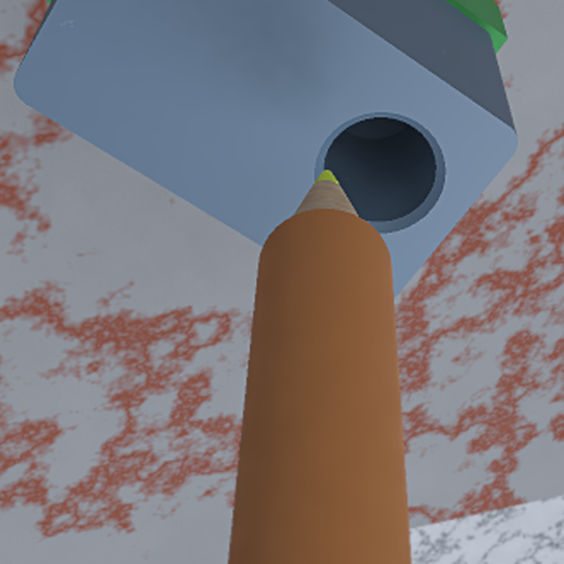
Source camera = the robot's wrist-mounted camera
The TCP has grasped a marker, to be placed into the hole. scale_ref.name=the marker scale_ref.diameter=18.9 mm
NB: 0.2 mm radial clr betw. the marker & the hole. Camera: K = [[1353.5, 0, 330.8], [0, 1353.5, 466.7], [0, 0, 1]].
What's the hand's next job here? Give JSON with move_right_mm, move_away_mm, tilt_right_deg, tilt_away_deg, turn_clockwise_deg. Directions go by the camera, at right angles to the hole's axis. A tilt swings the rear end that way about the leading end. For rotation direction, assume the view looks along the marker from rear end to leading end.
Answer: {"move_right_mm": 8.8, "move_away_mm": 6.0, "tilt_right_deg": 0, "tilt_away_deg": 1, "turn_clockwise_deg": 0}
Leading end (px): (326, 175)
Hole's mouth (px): (380, 174)
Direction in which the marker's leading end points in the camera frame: [0.00, -0.59, 0.81]
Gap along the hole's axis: 12 mm
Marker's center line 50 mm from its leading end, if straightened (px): (325, 342)
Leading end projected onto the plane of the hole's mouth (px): (326, 143)
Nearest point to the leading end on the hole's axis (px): (382, 207)
